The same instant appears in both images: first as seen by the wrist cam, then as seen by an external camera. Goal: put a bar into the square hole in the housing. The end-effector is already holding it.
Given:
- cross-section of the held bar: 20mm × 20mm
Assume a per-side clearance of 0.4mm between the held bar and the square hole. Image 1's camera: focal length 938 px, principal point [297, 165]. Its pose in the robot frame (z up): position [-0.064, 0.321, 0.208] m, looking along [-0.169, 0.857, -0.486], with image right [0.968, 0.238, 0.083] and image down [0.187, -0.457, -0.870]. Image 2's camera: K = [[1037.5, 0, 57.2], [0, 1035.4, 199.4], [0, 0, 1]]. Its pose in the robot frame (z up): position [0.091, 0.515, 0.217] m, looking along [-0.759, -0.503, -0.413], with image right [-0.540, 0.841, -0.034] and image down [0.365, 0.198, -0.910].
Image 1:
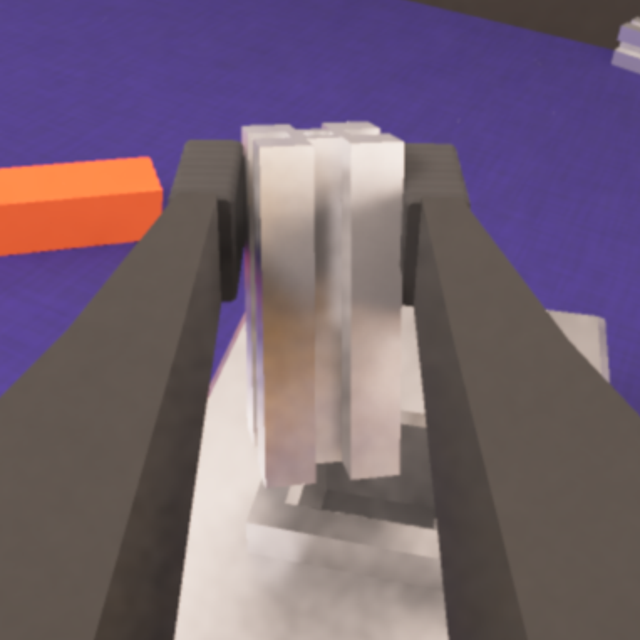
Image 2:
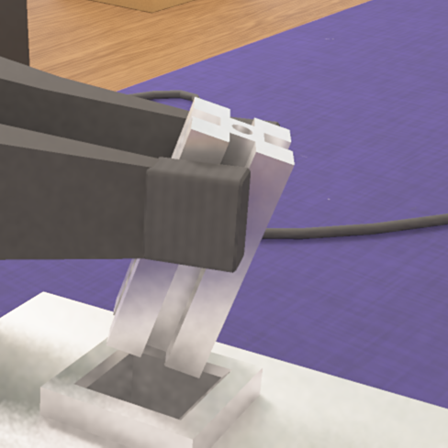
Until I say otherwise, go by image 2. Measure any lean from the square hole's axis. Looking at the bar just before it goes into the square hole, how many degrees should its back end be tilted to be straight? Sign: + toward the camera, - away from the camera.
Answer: -4°

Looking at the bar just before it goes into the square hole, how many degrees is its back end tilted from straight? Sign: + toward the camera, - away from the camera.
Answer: +4°

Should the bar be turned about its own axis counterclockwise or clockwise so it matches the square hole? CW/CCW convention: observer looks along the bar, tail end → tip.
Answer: clockwise

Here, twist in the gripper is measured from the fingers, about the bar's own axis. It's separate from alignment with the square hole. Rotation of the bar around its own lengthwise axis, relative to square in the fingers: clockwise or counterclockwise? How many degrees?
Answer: counterclockwise, 12°

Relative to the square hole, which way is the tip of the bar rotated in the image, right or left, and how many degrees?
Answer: Left, 17 degrees

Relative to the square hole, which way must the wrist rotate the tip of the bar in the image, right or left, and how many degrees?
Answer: Right, 17 degrees

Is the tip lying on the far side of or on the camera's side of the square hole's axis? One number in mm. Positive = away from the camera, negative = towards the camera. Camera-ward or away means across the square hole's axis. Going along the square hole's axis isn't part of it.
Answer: +9.3

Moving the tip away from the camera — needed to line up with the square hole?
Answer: no
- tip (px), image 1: [319, 448]
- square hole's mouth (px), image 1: [376, 459]
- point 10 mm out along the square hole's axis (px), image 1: [377, 411]
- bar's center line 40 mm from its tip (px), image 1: [318, 197]
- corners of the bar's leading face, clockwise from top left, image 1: [247, 425], [365, 415], [399, 474], [265, 488]
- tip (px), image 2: [156, 336]
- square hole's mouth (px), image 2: [154, 376]
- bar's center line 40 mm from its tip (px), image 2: [224, 172]
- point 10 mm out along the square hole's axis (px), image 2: [156, 332]
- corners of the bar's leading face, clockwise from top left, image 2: [116, 298], [202, 329], [199, 378], [106, 345]
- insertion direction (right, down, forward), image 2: [-0.02, 0.94, 0.33]
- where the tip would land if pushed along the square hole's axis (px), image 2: [154, 355]
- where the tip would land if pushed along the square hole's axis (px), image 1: [319, 469]

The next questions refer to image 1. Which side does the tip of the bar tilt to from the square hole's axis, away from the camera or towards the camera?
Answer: towards

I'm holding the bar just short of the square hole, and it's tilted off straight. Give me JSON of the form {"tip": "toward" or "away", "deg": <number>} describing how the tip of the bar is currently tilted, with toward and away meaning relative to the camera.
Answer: {"tip": "toward", "deg": 17}
